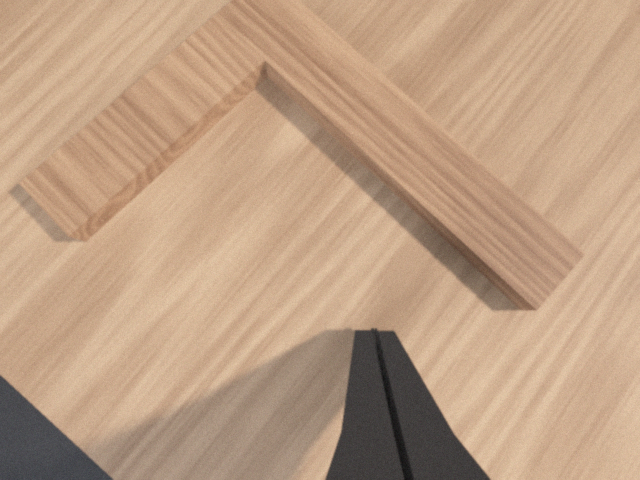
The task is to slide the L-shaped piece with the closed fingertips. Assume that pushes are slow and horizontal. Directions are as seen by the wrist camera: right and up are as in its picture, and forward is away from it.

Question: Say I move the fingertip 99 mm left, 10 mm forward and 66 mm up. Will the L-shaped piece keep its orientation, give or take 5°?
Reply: No.
